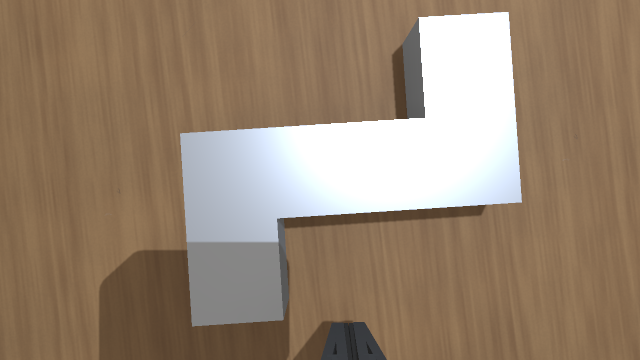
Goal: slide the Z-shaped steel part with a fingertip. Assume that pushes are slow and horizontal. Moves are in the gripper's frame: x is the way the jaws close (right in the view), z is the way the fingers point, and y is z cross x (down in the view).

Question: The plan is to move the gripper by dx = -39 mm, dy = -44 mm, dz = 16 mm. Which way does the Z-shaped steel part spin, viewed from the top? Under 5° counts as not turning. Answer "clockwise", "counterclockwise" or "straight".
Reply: clockwise
